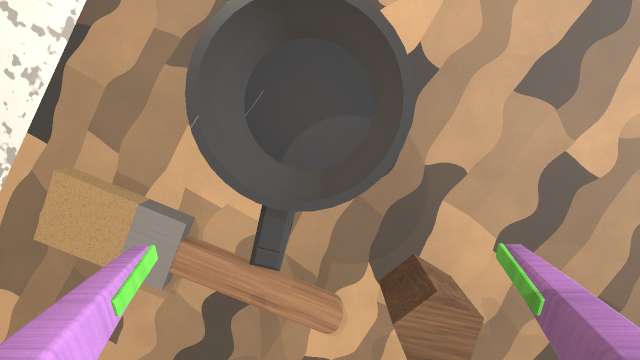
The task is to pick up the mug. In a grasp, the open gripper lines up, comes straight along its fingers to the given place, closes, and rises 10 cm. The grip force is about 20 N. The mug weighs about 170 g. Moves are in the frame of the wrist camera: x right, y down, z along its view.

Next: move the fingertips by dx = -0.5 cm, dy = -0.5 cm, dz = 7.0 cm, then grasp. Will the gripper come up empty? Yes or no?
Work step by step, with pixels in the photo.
Open fingertips: (210, 212) and (417, 211)
Their height above the table: 2.3 cm
Way in: clear.
The fingers overlap it by 4.2 cm from their tips.
Width at the pads: 1.1 cm
Once gripped, the pads press on it head-on.
Weight: about 170 g
Center of mass: (303, 118)
The pads can hold that.
Answer: No

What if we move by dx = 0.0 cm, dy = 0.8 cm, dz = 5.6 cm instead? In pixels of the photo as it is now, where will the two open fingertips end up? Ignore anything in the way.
(211, 245) and (436, 244)

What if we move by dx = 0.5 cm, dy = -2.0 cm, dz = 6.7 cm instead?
(228, 182) and (438, 181)
